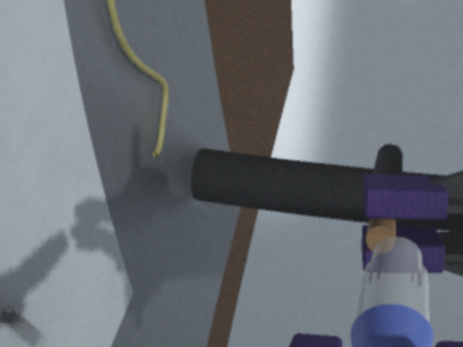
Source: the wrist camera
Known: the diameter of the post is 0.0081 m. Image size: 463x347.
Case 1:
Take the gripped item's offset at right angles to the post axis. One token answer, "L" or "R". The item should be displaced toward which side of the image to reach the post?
L

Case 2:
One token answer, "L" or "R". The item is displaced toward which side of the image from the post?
R

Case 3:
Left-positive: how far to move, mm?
5 mm

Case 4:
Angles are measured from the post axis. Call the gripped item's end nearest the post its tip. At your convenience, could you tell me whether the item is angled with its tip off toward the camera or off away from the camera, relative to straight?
Toward
